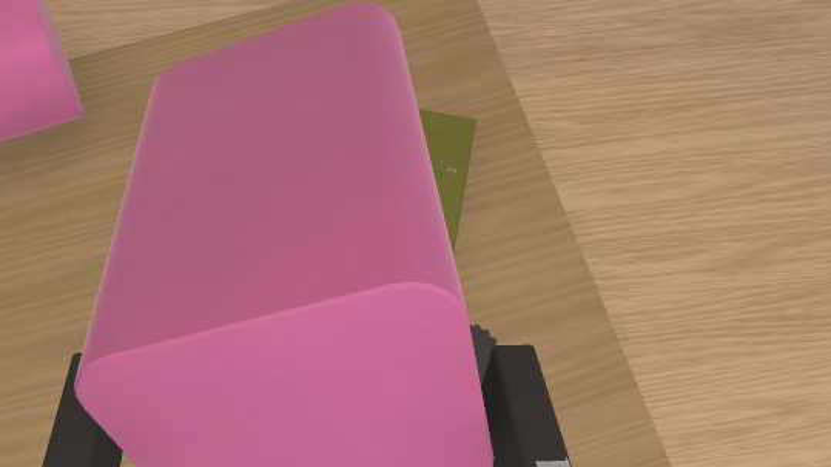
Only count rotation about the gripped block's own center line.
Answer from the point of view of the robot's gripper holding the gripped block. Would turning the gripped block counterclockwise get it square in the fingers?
No

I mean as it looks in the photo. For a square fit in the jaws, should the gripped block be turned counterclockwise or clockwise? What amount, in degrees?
Clockwise, 17 degrees

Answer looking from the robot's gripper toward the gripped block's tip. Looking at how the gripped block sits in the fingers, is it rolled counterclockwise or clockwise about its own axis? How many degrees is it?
Counterclockwise, 17 degrees

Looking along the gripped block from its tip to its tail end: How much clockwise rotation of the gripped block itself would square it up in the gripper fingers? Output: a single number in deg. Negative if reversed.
-17

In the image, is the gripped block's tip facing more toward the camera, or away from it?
Away
